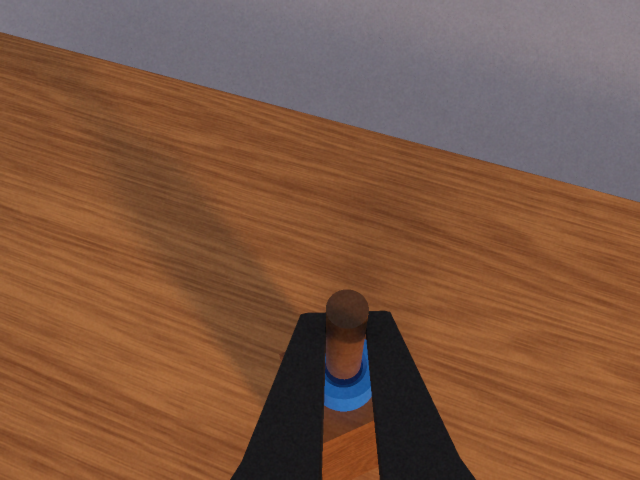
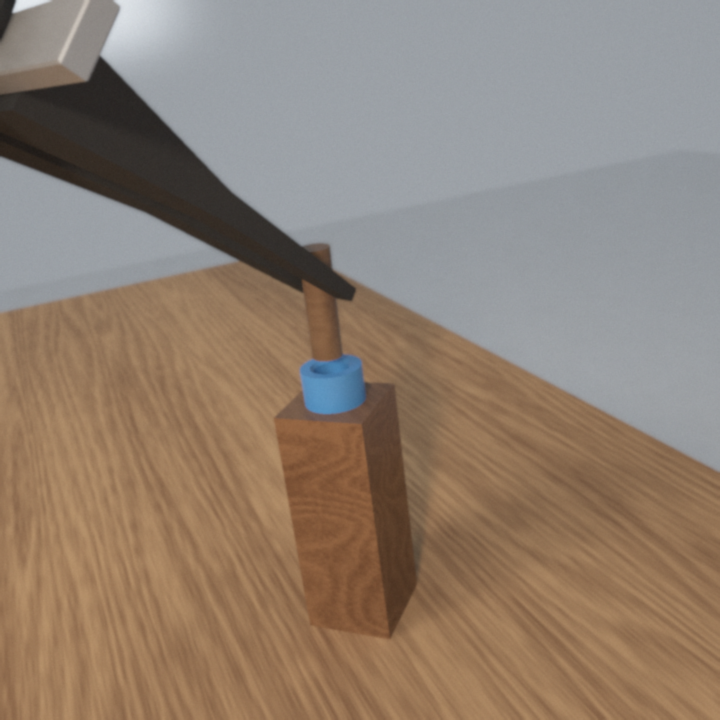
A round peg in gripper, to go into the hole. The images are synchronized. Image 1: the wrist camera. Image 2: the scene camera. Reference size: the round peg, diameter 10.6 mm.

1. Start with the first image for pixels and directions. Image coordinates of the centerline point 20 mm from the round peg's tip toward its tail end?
[345, 336]
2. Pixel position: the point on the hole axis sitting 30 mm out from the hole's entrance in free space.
[343, 325]
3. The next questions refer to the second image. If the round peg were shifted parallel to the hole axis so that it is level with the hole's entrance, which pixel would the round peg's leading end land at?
[329, 366]
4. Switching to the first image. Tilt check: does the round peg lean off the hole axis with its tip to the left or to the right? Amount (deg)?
2° left
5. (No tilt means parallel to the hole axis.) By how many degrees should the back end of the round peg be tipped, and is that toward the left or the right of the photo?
2°, toward the left.
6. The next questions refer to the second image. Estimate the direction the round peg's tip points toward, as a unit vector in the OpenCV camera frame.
[0.10, 0.92, 0.38]
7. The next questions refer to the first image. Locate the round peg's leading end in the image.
[343, 362]
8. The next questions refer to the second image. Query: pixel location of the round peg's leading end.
[327, 355]
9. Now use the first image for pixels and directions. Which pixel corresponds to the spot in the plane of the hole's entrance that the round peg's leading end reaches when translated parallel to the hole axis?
[343, 366]
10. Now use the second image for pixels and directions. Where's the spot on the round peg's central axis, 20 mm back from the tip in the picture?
[320, 300]
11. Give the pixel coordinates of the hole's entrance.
[330, 365]
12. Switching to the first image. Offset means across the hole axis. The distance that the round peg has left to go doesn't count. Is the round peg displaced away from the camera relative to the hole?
No
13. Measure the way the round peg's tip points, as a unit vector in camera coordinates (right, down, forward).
[0.01, 0.52, 0.85]
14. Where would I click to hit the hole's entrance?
[343, 364]
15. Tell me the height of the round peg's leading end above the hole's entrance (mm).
4.2
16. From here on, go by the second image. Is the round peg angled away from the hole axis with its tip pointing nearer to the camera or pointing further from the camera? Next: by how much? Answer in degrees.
1° further
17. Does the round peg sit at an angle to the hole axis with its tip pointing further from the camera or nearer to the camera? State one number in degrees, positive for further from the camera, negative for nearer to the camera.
1
